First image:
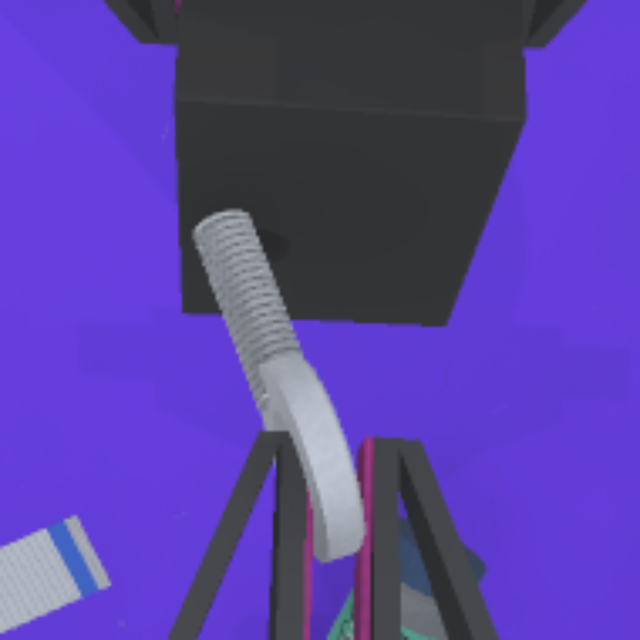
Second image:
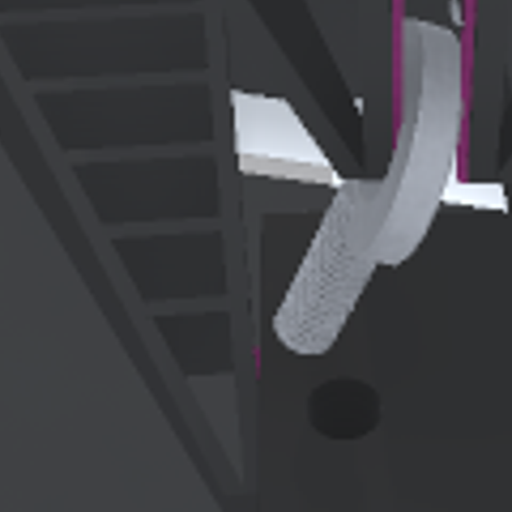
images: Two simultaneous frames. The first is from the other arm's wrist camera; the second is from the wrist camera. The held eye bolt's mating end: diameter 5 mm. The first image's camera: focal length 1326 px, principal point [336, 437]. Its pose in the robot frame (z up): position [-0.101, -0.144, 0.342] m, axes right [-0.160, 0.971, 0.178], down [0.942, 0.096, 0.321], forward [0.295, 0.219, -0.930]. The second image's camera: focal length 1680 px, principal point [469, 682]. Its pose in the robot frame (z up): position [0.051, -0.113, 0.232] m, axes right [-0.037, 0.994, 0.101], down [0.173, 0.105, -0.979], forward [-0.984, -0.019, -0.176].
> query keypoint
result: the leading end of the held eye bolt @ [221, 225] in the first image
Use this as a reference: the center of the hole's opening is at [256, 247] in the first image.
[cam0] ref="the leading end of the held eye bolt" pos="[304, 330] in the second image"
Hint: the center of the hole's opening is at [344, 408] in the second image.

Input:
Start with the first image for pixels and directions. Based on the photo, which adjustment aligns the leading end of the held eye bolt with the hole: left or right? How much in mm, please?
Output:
3.0 mm right
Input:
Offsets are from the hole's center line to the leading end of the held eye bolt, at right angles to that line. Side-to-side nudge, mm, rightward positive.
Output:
3.0 mm
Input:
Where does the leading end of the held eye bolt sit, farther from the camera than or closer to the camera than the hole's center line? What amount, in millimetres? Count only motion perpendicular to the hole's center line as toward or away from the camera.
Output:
6.4 mm closer
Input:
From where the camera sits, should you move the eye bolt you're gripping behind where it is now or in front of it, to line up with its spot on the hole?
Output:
Behind
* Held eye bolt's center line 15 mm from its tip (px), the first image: [283, 389]
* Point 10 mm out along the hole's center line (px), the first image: [252, 353]
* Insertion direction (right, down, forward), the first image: [0.01, -0.93, 0.36]
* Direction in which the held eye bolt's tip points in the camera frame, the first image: [-0.35, -0.89, 0.28]
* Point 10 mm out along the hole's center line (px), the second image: [340, 322]
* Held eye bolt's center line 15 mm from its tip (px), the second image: [370, 203]
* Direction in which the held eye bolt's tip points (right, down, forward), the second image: [-0.40, 0.44, 0.81]
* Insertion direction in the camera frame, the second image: [-0.03, 0.48, 0.87]
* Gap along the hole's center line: 1.7 mm
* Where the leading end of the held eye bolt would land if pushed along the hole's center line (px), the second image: [305, 345]
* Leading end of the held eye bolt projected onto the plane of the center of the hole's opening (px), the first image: [222, 206]
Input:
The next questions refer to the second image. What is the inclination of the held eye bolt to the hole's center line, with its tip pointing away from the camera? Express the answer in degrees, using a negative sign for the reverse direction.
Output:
3
